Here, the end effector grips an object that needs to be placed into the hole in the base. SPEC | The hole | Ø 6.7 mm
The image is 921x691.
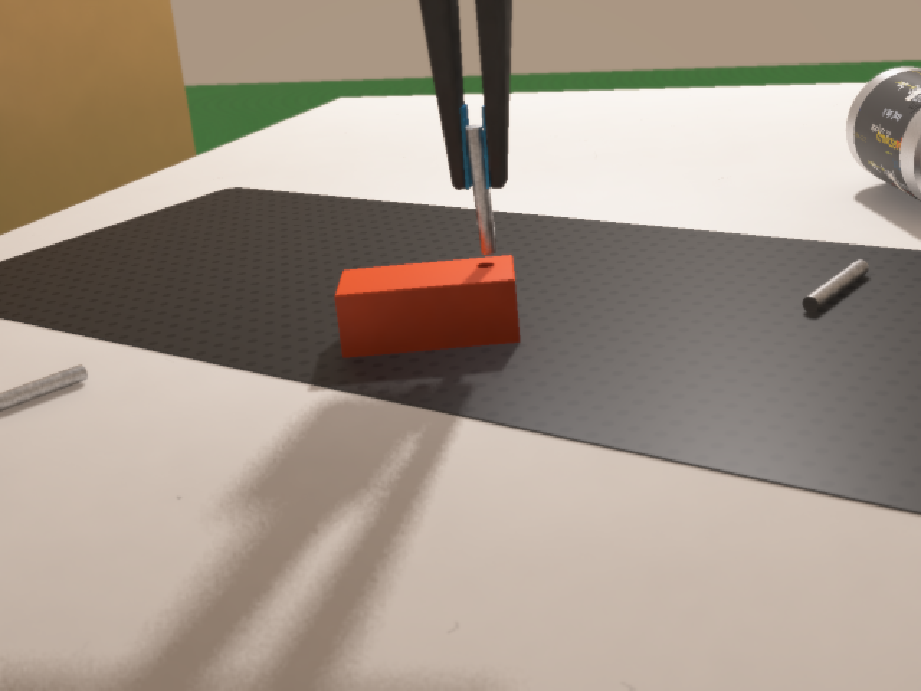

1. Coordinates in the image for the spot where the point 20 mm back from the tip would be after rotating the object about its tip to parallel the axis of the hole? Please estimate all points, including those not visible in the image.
(484, 201)
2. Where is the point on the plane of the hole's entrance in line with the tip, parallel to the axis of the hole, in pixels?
(490, 261)
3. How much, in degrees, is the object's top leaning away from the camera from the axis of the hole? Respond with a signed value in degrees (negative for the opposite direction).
-2
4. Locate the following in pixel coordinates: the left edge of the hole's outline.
(476, 265)
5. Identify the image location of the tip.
(489, 251)
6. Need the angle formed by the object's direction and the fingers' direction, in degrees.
4
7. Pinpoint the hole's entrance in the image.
(485, 265)
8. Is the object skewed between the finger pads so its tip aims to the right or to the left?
right
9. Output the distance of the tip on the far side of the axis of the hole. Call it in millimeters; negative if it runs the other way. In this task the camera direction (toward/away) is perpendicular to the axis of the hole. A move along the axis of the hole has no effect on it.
+4.0
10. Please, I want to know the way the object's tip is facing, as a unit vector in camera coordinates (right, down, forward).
[0.13, 0.92, 0.37]
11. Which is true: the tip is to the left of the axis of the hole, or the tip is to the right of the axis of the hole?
right
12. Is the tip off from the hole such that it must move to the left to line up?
yes
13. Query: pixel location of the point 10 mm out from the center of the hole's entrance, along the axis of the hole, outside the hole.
(482, 240)
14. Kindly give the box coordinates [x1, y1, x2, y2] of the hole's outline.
[476, 262, 493, 267]
